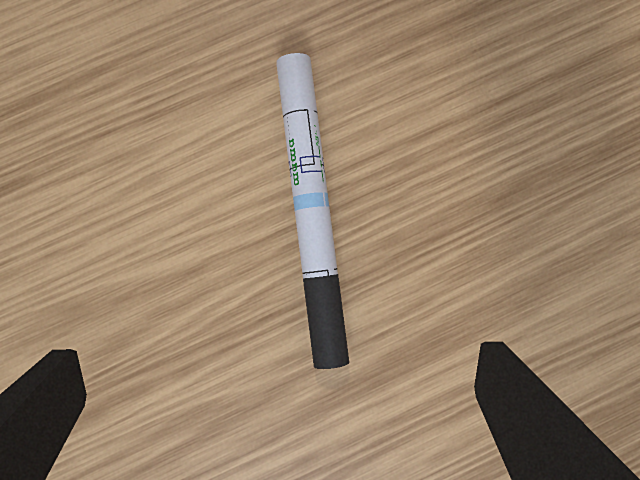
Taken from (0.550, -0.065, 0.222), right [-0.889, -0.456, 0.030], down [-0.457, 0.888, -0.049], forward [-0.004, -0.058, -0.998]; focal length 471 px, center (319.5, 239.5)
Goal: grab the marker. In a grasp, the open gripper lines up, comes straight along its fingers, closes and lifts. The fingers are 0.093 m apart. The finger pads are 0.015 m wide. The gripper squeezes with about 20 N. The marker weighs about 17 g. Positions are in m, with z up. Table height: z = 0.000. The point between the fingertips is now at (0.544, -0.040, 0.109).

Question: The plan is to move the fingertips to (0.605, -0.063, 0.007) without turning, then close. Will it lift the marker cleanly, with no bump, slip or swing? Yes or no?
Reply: No

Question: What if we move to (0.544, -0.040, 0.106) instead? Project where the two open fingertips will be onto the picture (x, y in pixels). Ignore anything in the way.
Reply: (89, 369) and (471, 362)

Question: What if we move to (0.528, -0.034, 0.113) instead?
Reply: (124, 432) and (533, 423)
